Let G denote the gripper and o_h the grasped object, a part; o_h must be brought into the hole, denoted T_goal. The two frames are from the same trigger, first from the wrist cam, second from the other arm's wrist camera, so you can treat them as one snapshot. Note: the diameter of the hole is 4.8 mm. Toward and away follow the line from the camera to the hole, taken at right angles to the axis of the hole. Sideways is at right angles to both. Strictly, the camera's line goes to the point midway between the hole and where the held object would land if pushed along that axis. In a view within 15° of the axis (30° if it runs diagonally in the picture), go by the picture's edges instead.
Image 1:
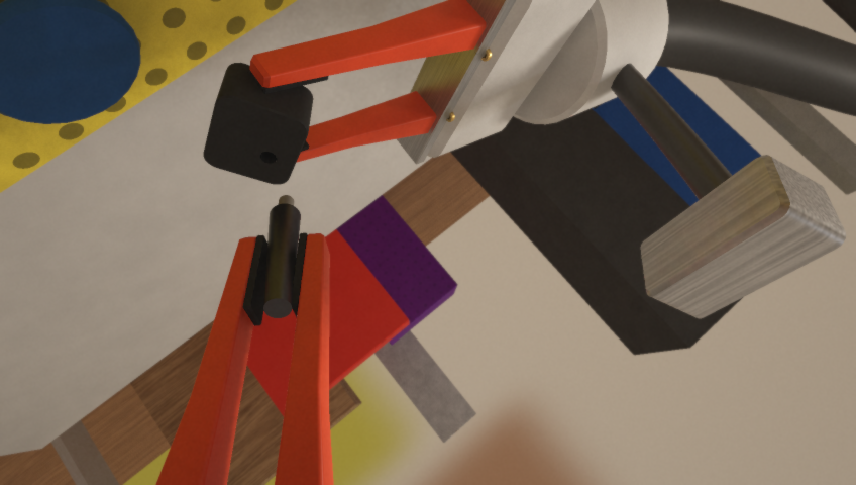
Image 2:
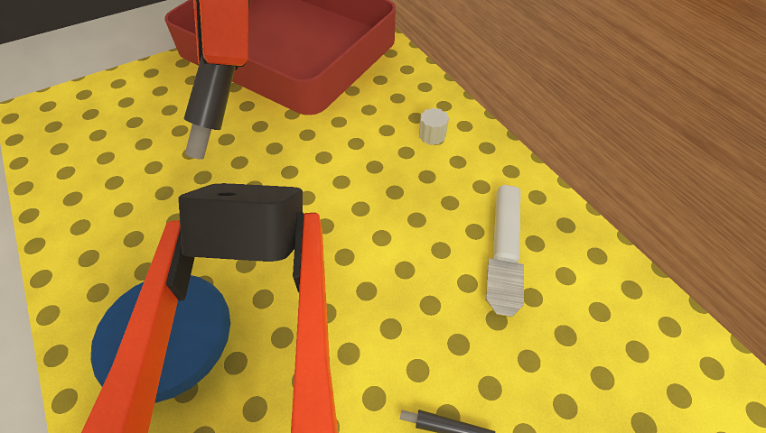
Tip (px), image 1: (286, 201)
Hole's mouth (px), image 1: (268, 157)
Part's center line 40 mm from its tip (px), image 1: (279, 287)
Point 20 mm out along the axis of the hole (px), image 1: (258, 206)
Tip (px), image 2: (194, 156)
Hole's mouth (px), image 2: (226, 194)
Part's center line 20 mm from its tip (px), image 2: (214, 78)
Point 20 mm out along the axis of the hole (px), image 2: (223, 120)
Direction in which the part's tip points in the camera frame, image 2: [-0.34, 0.91, 0.23]
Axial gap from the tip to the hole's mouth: 11.0 mm
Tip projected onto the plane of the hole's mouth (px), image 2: (196, 198)
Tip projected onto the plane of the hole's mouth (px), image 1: (290, 175)

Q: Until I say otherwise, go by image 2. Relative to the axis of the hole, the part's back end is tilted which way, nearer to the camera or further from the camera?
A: Nearer

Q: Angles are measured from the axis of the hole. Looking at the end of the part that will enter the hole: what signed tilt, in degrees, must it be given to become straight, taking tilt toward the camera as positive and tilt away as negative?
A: 7°

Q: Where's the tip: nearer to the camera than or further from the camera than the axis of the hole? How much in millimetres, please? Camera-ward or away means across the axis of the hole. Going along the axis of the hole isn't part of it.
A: Nearer, 5.5 mm

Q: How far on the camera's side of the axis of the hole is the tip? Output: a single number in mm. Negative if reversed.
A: 5.5

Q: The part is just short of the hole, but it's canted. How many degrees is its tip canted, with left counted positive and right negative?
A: +16°
